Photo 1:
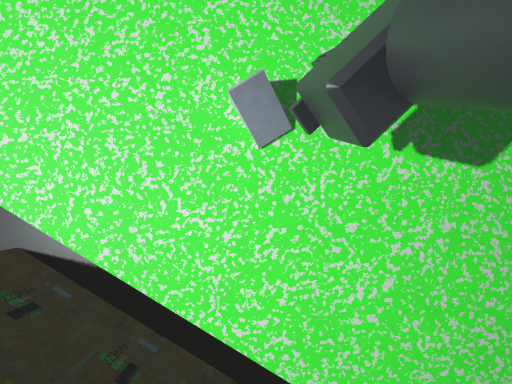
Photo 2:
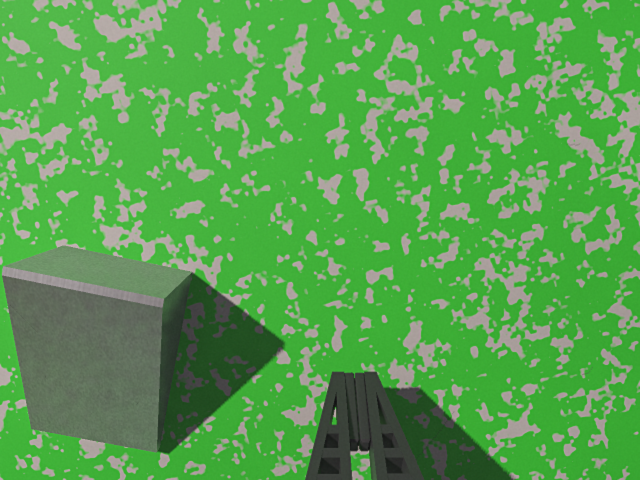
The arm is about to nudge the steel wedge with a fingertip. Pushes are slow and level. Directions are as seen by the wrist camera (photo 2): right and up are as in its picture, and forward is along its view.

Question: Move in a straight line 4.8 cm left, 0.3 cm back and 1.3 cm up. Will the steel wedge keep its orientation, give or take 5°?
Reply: No.
